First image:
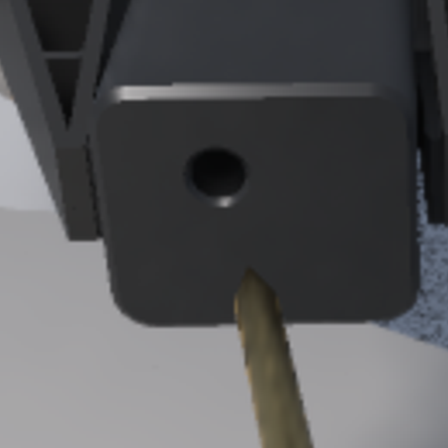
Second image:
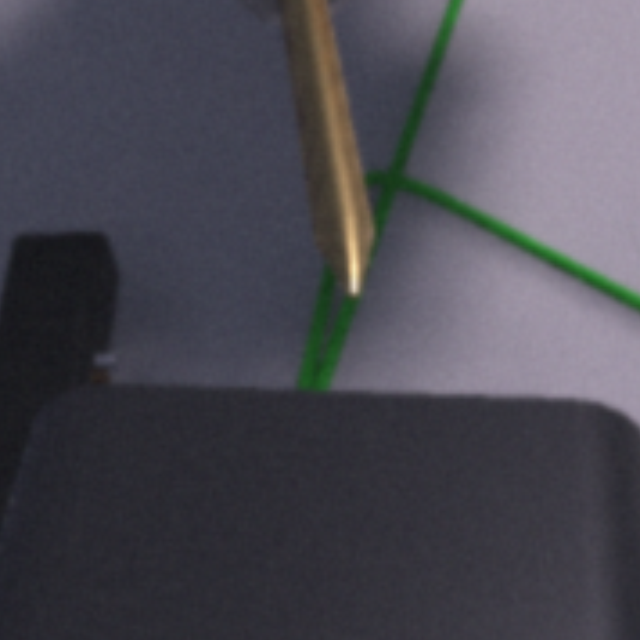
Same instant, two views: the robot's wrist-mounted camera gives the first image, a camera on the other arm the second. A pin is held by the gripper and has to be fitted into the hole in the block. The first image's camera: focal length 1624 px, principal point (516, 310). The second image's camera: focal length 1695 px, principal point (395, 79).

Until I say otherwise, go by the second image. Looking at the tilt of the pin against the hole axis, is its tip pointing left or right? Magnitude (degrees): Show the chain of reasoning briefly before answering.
Tip at (354, 295)
30 mm back along its center line: (308, 34)
If it were straight, that would be at (379, 32)
The difference has a component of 71.3 px left
At about 13.21 px/mm, that's 71.3 / 13.21 = 5.4 mm
Its rear end leans asin(5.4 / 30) = 10° that way, so its tip points right
Answer: right, 10°

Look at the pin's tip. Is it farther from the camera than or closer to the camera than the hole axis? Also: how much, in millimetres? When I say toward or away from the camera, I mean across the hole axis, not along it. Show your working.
The second image: tip at (354, 295), hole at (415, 510)
The first image: tip at (249, 269), hole at (217, 177)
Let g be the gap along the axis, d the offset away from the second image's camera, and s the offset to the right in the second image
s ≈ -4.3 mm
In the second image it looks 12.4 mm out along the axis: 0.74 g - 0.67 d - 0.02 s = 12.4
In the first image it looks 7.5 mm out along the axis: 0.47 g + 0.84 d + 0.27 s = 7.5
Solving: g = 17.2 mm, d = 0.7 mm
Answer: farther, 0.7 mm
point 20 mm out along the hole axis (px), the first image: (196, 284)
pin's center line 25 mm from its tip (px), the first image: (284, 434)
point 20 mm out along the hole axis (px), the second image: (426, 262)
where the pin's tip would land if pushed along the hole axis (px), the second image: (333, 512)
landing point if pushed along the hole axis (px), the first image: (262, 179)
